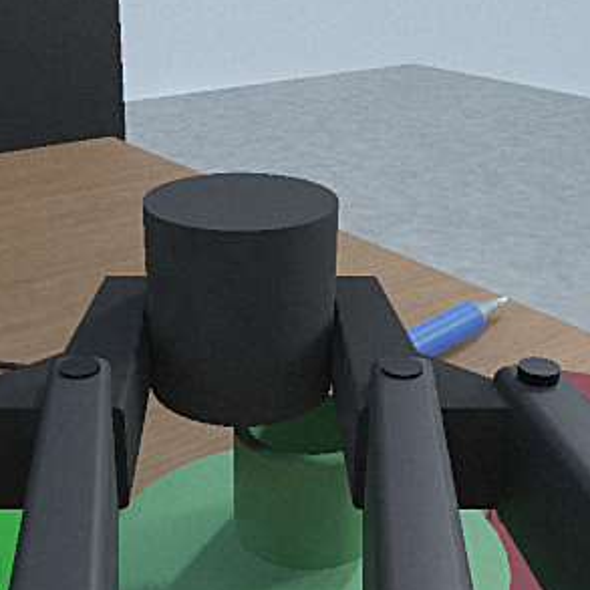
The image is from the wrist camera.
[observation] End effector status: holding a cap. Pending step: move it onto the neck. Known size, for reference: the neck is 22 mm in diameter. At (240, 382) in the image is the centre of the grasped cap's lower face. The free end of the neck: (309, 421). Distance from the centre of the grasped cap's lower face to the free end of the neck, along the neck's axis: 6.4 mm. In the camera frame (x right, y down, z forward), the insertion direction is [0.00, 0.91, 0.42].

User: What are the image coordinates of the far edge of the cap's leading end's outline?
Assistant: (244, 344)
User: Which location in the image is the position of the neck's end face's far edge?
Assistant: (307, 387)
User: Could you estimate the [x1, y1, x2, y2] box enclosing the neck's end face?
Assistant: [236, 387, 382, 460]
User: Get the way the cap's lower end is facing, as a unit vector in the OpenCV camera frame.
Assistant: [0.00, 0.91, 0.42]
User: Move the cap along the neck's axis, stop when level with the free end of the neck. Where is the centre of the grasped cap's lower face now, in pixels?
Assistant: (240, 421)
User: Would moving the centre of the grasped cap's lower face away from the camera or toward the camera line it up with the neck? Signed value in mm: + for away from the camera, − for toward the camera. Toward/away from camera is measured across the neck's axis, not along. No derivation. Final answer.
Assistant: +0.5
